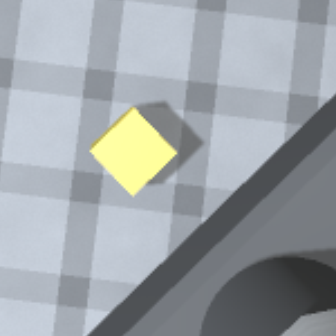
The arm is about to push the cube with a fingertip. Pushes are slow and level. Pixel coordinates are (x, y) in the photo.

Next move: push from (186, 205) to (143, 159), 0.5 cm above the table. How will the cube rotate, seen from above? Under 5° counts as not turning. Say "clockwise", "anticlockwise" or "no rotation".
no rotation
